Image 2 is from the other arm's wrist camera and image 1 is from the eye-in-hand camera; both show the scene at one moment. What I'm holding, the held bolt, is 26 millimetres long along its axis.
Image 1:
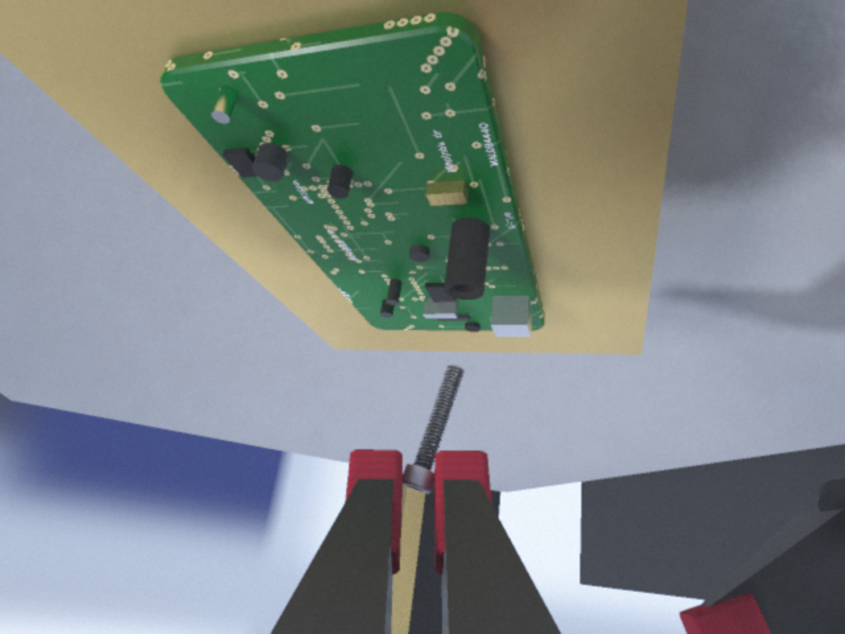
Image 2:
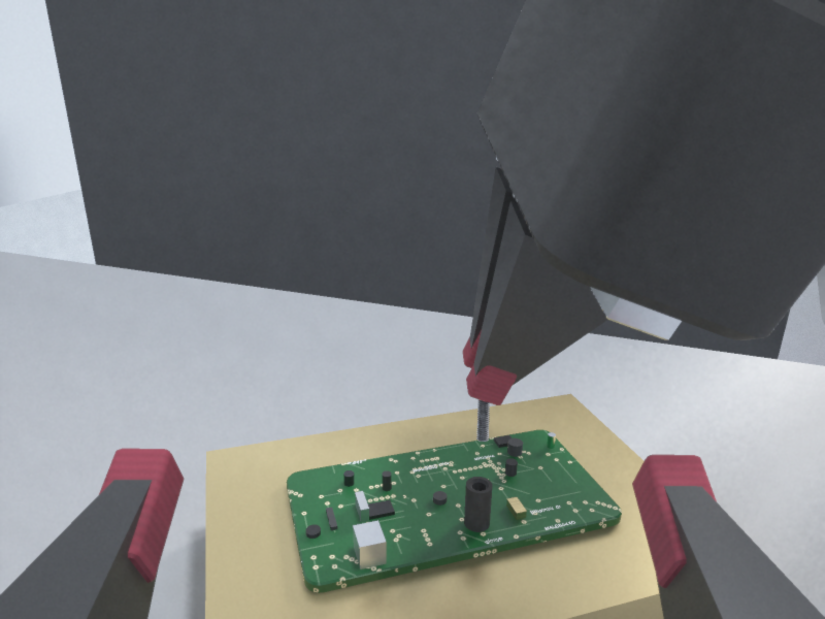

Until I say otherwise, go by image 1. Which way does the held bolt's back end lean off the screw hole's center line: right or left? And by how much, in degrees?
left, 12°

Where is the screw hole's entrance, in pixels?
[463, 291]

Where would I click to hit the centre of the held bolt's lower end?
[456, 368]

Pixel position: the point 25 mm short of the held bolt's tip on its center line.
[416, 485]

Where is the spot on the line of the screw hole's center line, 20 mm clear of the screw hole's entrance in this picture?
[454, 377]

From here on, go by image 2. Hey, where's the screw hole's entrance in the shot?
[479, 484]

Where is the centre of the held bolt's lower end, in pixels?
[482, 439]

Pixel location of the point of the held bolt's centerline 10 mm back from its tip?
[483, 410]

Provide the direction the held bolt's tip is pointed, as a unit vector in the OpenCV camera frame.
[-0.01, 0.98, 0.18]

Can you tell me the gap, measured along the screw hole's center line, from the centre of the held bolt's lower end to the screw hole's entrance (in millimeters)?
18.1 mm

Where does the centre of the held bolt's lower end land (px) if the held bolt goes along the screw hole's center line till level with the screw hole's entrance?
[479, 484]

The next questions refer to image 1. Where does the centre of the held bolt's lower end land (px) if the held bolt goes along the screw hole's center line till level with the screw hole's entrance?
[464, 290]

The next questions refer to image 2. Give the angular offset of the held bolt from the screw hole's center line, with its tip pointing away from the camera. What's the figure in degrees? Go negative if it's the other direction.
-12
